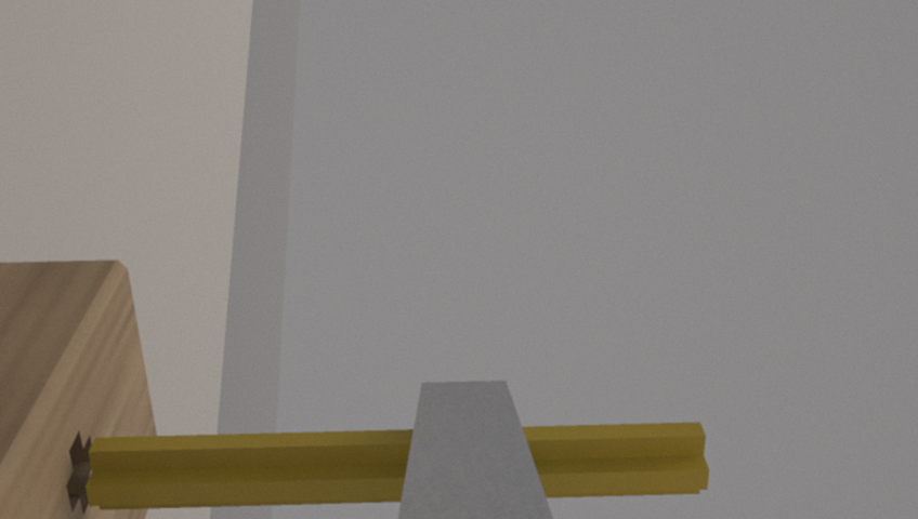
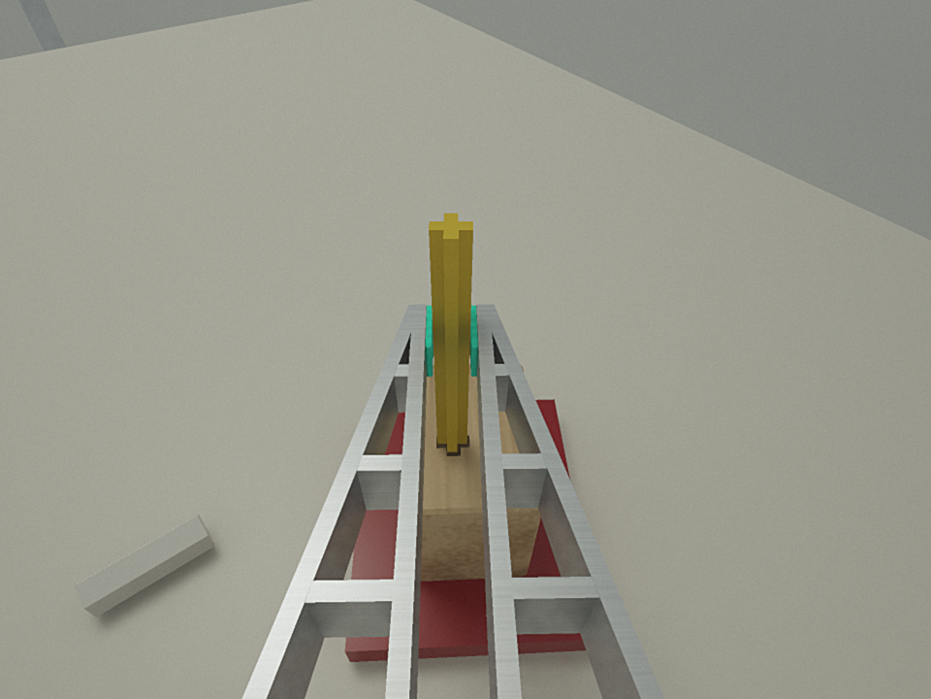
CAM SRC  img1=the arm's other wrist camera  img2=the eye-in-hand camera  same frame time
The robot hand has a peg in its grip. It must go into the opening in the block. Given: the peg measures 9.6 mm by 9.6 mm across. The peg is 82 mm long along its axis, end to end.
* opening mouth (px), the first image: (81, 473)
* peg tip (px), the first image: (97, 473)
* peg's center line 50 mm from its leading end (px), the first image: (468, 464)
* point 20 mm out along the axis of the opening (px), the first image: (229, 469)
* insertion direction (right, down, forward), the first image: [-1.00, 0.02, -0.02]
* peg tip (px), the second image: (452, 439)
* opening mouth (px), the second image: (453, 441)
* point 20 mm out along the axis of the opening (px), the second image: (452, 404)
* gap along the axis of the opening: 2.4 mm
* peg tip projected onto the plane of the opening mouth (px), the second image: (452, 443)
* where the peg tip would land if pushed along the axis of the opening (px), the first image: (79, 474)
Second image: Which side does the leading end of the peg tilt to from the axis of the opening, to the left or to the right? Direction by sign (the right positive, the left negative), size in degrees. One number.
0
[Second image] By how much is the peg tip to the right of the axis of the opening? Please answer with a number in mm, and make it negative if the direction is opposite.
-0.3
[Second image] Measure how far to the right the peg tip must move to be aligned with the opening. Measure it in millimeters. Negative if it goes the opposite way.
0.3
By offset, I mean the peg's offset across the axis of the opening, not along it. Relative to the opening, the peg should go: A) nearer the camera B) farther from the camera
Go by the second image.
B
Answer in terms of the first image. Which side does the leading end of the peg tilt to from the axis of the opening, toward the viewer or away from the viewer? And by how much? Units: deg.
0°
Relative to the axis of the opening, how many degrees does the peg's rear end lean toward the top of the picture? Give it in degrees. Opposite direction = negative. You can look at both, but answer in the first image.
0
